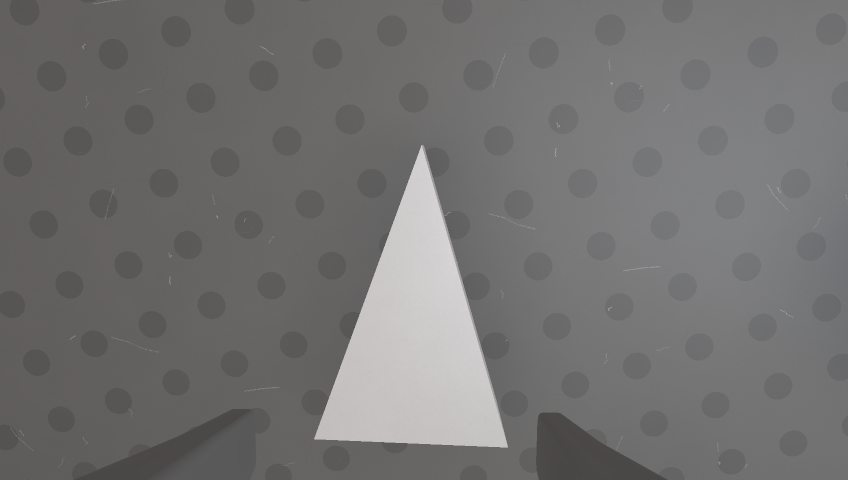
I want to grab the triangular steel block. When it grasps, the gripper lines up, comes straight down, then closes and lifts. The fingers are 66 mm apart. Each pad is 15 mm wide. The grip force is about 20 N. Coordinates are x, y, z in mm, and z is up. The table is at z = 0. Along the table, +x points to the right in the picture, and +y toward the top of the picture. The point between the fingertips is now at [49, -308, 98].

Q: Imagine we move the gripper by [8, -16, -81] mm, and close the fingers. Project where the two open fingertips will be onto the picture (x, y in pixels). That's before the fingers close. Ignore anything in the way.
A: [342, 379] and [522, 381]

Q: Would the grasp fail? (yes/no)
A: yes

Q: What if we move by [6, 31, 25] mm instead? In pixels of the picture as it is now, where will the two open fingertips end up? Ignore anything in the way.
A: [242, 343] and [594, 346]

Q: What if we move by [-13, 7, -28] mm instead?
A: [237, 367] and [474, 369]

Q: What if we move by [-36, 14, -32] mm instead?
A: [157, 337] and [389, 340]

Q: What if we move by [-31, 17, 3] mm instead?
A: [113, 372] and [403, 375]
